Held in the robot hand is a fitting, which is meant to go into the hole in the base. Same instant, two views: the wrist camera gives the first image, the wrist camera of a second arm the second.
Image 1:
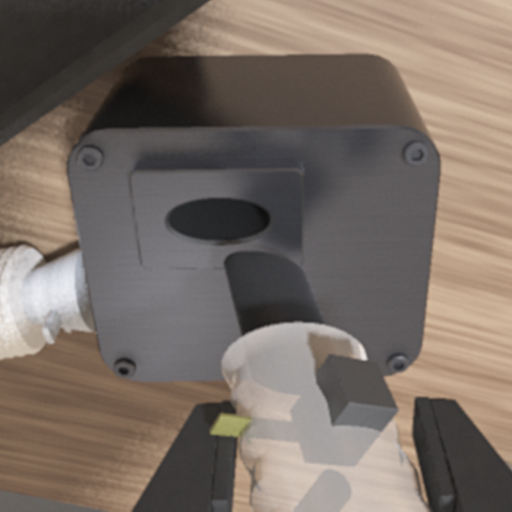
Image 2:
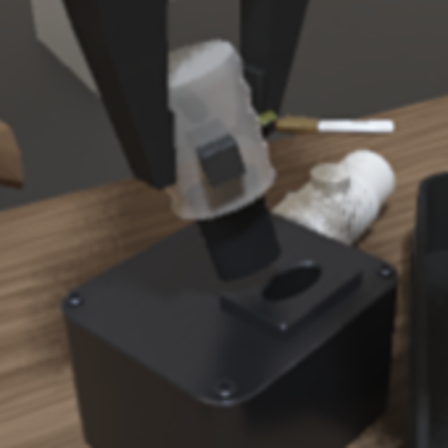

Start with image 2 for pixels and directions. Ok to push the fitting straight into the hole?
No. Tilt the fitting's rear end 13.8° right and 6.0° away from the camera, pivoting on its tip. Turn it 27.7° counterclockwise, as seen from its rear end. Shift the fitting 10.5 mm right and 2.5 mm away from the camera. Then slide it straight in.
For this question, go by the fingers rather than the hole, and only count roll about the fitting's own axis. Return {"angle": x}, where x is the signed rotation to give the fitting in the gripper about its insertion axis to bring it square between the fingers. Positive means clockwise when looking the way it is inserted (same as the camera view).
{"angle": -28.5}
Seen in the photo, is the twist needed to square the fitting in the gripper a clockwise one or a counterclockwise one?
It's a counterclockwise twist.
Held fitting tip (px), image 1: [264, 267]
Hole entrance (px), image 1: [219, 221]
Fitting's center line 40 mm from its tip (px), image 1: [326, 454]
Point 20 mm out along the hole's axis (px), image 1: [209, 285]
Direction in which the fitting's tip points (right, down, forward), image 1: [-0.25, -0.53, 0.81]
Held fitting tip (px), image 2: [250, 265]
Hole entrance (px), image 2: [292, 280]
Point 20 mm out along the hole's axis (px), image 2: [292, 213]
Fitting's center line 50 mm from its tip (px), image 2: [190, 92]
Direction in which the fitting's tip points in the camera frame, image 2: [0.24, 0.75, 0.62]
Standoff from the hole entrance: 6.4 mm
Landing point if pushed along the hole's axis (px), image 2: [251, 286]
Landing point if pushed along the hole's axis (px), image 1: [265, 248]
